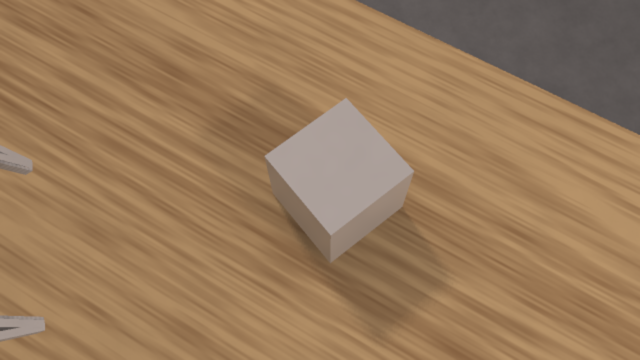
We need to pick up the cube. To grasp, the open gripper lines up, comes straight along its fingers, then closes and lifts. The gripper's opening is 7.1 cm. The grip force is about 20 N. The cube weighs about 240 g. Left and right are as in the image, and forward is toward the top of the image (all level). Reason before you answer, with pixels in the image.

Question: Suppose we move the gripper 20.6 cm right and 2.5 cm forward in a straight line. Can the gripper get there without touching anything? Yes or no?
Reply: Path of the gripper's tip: (34, 242) to (478, 190)
Height above the table: 13.8 cm to 13.8 cm
Nothing is in the way.
Answer: Yes
